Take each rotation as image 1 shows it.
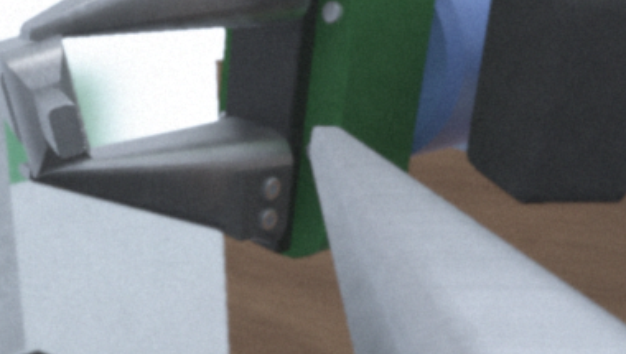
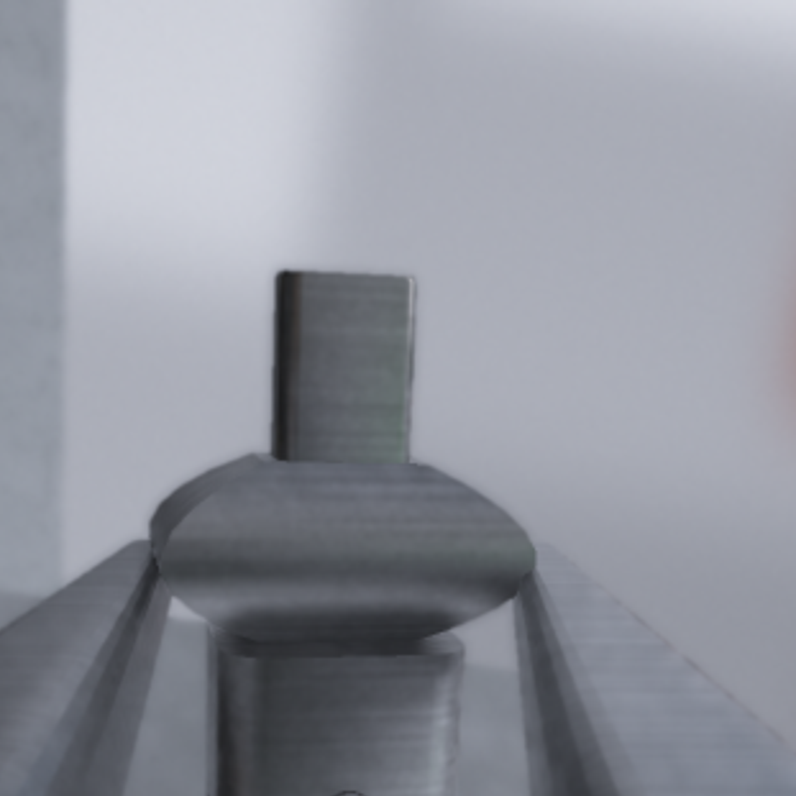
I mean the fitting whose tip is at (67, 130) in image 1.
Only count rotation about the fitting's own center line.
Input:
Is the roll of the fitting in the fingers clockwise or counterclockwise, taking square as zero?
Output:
Counterclockwise
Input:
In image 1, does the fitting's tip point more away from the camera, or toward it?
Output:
Toward
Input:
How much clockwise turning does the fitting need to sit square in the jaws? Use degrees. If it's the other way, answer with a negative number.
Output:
15.1
